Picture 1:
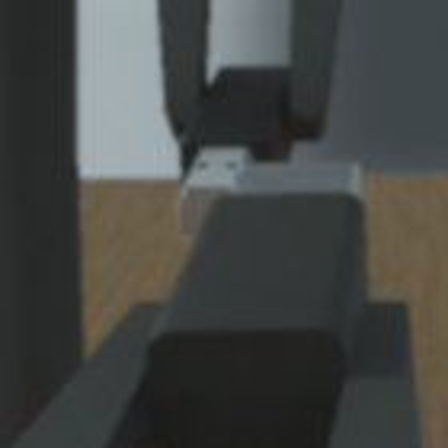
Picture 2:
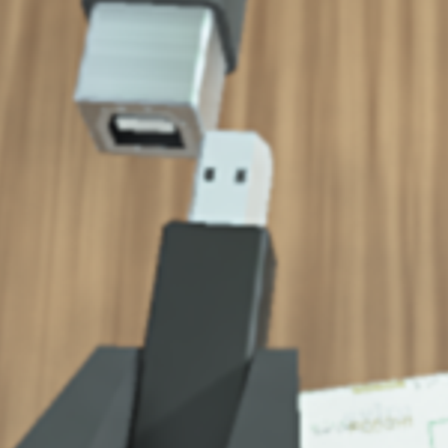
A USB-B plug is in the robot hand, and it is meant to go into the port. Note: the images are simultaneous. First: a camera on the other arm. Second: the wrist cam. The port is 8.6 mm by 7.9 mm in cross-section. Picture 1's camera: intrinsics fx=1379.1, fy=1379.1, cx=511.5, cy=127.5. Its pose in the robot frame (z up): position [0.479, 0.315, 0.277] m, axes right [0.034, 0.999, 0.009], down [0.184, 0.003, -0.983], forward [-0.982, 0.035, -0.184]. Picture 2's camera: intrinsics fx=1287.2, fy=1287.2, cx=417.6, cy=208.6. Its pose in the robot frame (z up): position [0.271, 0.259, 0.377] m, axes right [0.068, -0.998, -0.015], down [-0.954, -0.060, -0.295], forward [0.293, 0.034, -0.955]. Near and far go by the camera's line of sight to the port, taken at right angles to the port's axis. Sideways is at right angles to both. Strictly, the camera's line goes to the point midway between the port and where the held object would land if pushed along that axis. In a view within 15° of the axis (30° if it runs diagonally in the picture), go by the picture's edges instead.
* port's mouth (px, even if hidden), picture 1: x=301, y=215
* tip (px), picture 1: x=211, y=212
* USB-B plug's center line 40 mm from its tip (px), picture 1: x=256, y=104
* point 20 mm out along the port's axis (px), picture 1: x=317, y=154
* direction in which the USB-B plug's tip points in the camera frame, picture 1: [0.04, 0.33, -0.94]
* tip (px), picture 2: x=235, y=146
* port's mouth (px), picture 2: x=144, y=131
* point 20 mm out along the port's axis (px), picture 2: x=116, y=290
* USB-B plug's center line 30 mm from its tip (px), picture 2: x=200, y=395
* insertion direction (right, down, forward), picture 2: [0.06, -0.90, 0.44]
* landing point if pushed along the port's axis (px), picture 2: x=236, y=136
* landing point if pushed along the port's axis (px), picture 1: x=209, y=216
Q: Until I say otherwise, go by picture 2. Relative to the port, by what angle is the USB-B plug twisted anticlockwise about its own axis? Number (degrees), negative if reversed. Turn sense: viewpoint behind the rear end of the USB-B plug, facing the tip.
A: 0.2
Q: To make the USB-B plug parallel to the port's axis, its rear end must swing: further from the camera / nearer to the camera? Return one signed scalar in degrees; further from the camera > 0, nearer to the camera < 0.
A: 0.0
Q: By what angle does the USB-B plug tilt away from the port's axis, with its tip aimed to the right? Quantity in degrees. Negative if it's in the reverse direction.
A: 0.0
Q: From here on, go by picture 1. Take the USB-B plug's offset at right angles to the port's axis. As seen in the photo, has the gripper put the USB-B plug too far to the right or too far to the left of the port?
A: It has put it too far to the left.
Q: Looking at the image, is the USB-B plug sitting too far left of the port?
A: Yes
